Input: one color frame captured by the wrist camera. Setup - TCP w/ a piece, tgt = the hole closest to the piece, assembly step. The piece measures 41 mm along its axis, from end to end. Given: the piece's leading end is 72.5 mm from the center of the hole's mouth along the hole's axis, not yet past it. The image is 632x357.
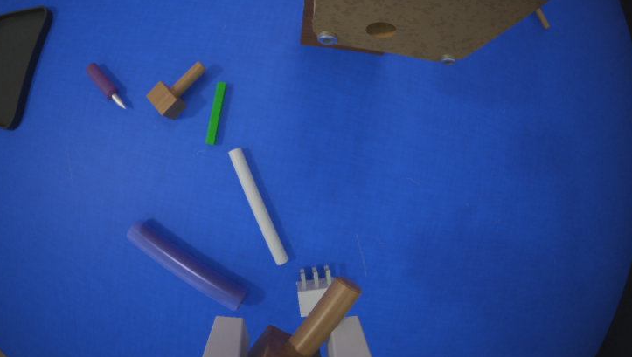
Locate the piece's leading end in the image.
[350, 283]
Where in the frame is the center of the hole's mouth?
[381, 30]
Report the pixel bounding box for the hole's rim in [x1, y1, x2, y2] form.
[365, 22, 396, 37]
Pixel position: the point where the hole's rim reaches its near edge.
[381, 22]
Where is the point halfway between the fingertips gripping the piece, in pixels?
[286, 330]
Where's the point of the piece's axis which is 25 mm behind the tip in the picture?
[300, 348]
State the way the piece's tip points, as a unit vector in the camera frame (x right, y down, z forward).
[0.53, -0.84, 0.10]
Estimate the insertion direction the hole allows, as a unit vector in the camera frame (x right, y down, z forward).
[0.10, -0.99, 0.09]
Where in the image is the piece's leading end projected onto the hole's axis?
[363, 281]
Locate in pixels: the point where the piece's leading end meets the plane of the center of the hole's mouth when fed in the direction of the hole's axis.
[369, 26]
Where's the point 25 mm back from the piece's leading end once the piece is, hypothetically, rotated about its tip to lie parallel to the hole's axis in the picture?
[336, 354]
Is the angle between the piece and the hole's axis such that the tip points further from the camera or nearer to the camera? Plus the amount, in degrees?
further, 10°
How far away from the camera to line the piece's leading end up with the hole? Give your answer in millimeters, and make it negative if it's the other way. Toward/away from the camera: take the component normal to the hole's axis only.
2
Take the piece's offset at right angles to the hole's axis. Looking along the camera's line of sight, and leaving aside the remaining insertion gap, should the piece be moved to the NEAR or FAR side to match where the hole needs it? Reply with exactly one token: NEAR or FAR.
FAR
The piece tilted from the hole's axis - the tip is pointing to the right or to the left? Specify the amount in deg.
right, 24°
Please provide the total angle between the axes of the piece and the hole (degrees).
26°
